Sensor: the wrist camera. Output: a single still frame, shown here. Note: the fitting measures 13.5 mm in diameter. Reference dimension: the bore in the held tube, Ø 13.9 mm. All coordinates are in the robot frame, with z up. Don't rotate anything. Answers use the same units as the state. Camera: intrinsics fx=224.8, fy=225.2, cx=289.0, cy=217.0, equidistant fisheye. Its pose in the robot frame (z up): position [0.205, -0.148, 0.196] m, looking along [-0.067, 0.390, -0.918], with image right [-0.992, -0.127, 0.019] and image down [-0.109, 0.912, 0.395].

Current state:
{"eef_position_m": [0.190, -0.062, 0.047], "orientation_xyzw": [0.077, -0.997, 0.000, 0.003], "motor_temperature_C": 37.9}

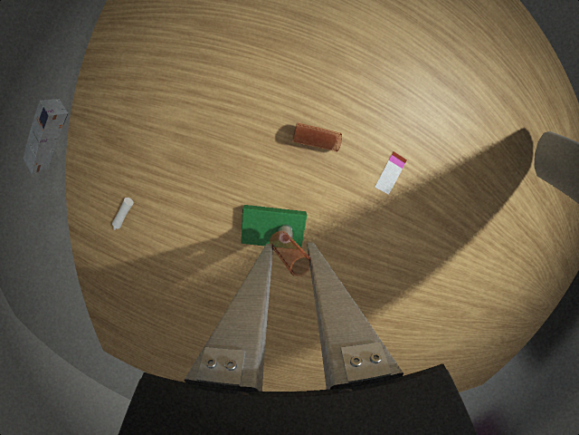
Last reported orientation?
[0.077, -0.997, 0.000, 0.003]
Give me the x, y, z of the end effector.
[0.190, -0.062, 0.047]
